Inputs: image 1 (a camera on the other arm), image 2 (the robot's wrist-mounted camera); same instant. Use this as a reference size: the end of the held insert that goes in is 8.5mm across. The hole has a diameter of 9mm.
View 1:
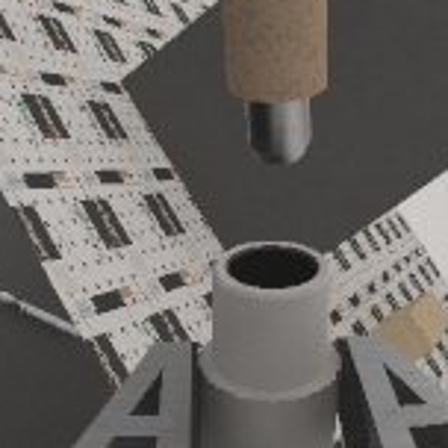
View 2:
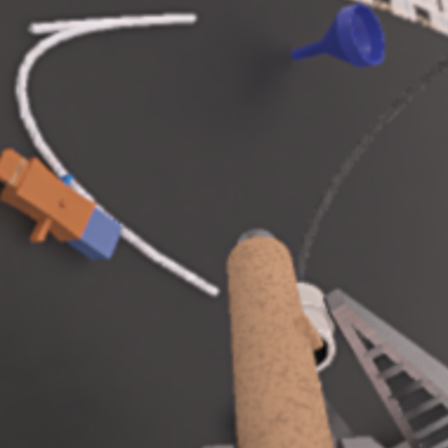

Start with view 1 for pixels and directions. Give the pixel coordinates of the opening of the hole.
(272, 265)
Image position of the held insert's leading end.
(279, 153)
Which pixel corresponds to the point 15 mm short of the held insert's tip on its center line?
(276, 50)
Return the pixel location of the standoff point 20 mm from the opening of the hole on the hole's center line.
(275, 75)
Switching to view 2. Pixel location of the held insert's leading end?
(256, 242)
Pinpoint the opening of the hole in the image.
(309, 351)
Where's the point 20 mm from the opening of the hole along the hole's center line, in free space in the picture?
(321, 397)
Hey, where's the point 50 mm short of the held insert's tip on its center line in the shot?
(277, 387)
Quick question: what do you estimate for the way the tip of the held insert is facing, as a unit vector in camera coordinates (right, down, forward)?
[-0.01, -0.48, 0.88]
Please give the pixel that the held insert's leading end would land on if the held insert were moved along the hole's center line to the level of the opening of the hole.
(256, 241)
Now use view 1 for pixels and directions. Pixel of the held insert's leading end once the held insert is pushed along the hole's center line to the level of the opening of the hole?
(279, 158)
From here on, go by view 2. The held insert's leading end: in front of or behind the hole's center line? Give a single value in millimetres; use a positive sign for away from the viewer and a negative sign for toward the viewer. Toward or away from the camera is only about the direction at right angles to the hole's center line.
-31.0
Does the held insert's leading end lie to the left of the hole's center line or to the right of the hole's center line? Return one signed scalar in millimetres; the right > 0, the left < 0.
-6.8
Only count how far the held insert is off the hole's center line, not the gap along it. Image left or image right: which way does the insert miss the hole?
Image left
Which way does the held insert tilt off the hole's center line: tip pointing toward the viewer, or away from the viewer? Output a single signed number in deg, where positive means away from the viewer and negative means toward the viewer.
-7.0
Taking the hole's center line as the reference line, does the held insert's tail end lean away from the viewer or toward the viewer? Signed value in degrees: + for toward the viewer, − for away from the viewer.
-7.0
